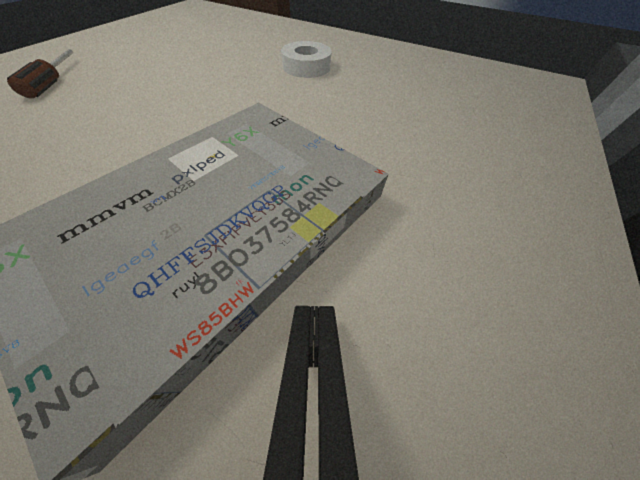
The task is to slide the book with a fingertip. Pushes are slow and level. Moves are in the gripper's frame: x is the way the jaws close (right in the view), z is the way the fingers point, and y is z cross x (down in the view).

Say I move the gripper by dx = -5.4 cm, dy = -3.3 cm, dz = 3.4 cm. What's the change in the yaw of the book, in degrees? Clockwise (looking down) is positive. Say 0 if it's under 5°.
0

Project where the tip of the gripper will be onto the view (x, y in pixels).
[237, 242]
